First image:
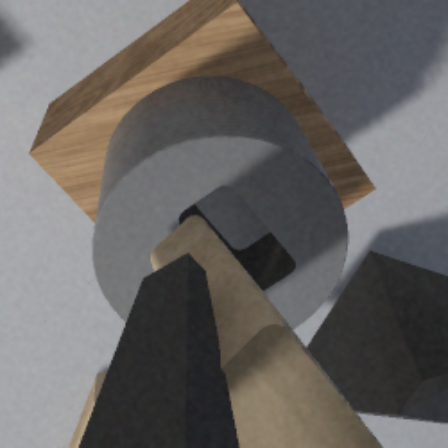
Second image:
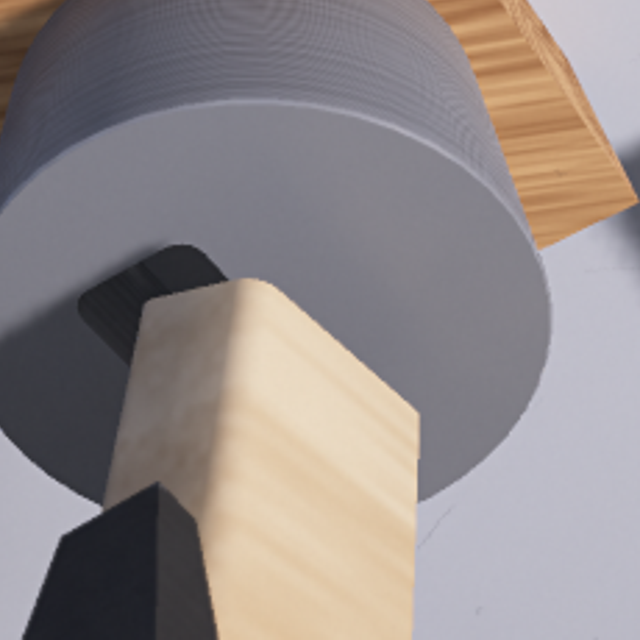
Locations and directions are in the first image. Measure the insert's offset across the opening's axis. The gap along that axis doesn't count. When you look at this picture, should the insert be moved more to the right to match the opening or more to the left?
right
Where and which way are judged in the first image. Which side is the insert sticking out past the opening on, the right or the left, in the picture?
left
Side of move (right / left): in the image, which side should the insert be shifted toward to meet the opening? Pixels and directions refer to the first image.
Right
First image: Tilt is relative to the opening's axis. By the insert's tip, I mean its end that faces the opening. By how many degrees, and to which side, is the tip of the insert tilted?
11° to the left
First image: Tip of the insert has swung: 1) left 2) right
1
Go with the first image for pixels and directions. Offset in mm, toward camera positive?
-4 mm
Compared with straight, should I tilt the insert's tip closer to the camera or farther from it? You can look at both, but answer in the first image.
Closer to the camera.
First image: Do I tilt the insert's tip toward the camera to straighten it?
Yes.
